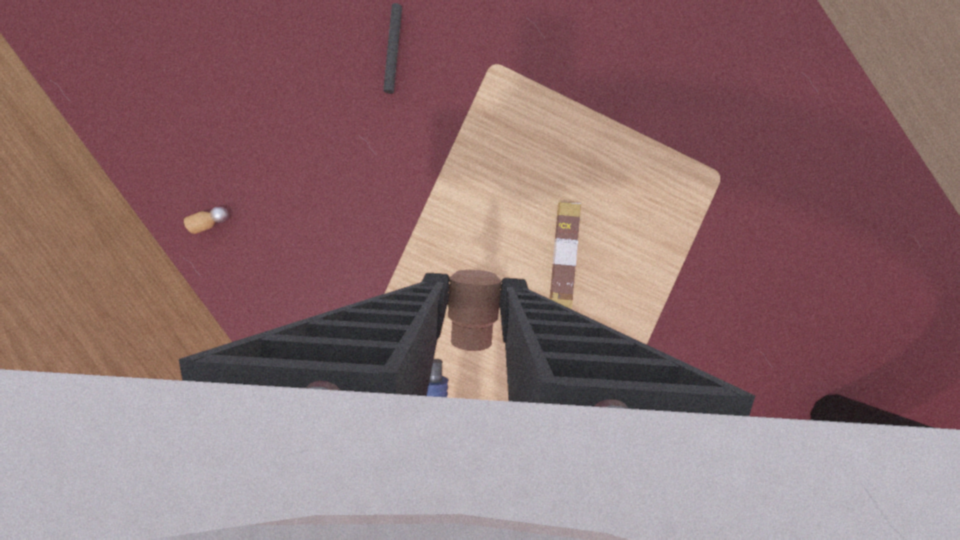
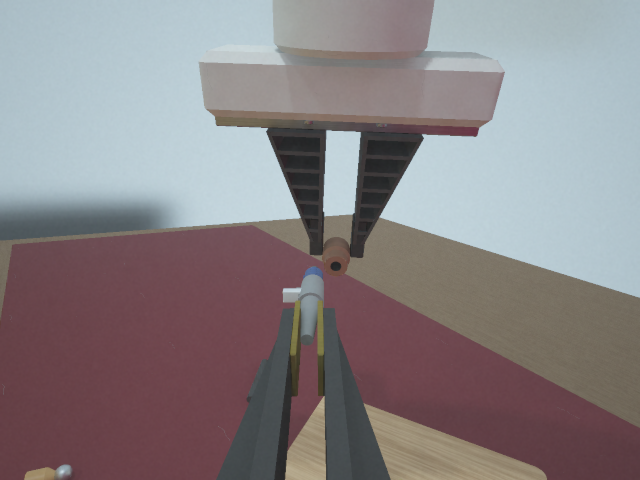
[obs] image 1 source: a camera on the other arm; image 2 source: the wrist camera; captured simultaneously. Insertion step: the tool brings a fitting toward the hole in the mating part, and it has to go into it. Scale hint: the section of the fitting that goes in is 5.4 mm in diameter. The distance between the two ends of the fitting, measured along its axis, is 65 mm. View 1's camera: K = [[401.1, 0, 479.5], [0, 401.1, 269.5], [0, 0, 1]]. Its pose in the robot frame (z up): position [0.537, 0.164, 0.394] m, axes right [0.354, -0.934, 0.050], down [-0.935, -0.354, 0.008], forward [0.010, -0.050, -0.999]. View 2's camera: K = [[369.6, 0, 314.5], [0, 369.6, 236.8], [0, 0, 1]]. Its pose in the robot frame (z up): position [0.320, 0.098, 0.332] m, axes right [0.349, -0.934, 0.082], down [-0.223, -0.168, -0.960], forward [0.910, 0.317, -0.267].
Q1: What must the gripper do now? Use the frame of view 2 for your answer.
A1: Swing the fitting's rear end 5 deg away from the viewer, pivoting on its leading end. Move the fitting 0.012 m to the right. Then guide it straight in.
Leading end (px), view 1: [434, 360]
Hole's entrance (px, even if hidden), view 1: [471, 343]
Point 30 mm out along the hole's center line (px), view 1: [465, 425]
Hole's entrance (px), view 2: [335, 266]
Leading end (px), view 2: [314, 270]
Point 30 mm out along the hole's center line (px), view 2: [334, 295]
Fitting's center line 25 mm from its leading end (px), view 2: [312, 291]
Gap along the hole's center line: 0.007 m
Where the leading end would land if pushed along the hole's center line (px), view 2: [315, 264]
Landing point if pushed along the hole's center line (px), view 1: [435, 342]
